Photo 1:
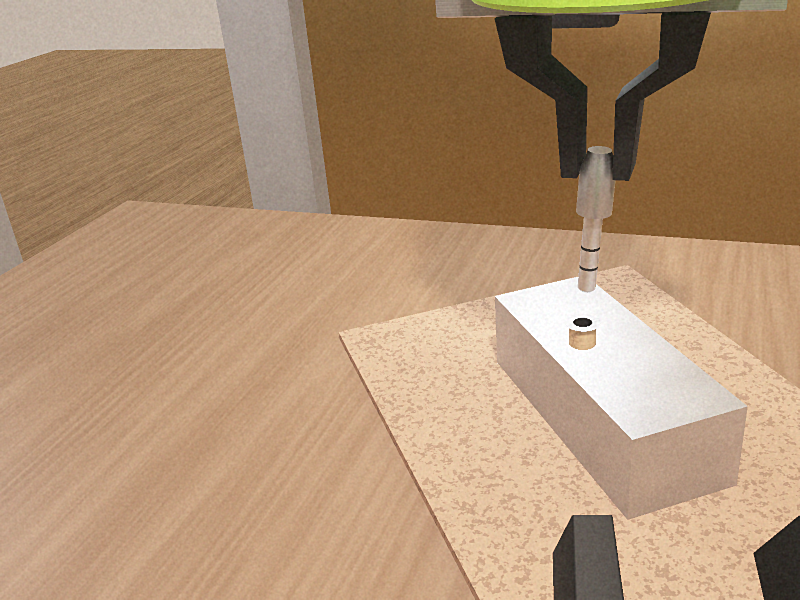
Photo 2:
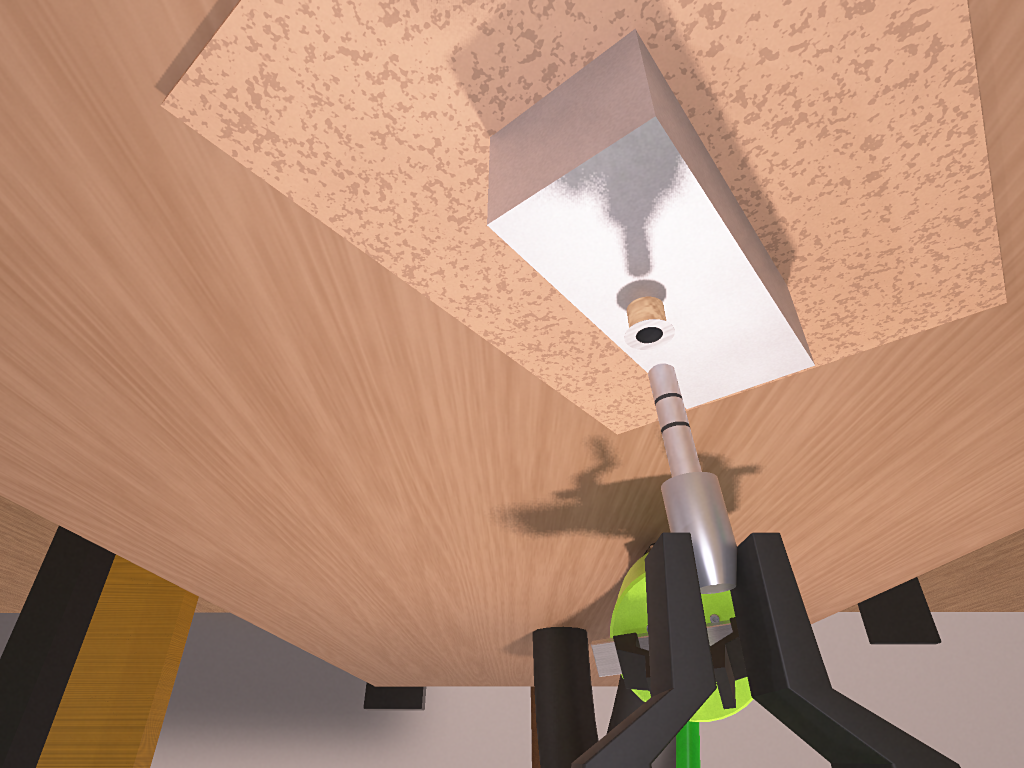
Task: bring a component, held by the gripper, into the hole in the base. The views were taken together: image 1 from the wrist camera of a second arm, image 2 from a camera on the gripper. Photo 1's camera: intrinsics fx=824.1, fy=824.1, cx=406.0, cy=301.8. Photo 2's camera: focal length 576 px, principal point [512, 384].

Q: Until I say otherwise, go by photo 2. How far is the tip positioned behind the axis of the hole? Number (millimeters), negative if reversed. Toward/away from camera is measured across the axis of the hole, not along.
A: -2.2
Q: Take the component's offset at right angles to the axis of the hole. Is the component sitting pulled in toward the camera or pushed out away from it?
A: Pulled in toward the camera, 2.2 mm.
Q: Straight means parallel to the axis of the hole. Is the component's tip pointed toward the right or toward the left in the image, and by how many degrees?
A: Toward the left, 4°
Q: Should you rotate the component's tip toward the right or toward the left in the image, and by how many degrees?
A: Toward the right, 4°
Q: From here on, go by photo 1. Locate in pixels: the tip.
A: [586, 289]
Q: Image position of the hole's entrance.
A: [582, 322]
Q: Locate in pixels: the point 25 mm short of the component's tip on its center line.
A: [592, 225]
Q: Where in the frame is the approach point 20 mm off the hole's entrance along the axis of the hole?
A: [583, 272]
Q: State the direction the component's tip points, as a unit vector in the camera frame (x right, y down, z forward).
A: [0.02, 0.87, 0.49]
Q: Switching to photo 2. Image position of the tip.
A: [660, 368]
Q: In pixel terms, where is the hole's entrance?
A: [649, 335]
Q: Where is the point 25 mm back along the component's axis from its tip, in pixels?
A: [683, 462]
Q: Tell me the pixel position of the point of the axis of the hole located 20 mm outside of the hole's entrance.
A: [660, 401]
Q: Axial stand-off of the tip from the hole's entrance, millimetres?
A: 12.2 mm
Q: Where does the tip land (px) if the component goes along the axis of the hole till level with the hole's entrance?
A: [653, 329]
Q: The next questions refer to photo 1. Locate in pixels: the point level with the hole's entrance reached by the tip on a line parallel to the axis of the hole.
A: [585, 319]
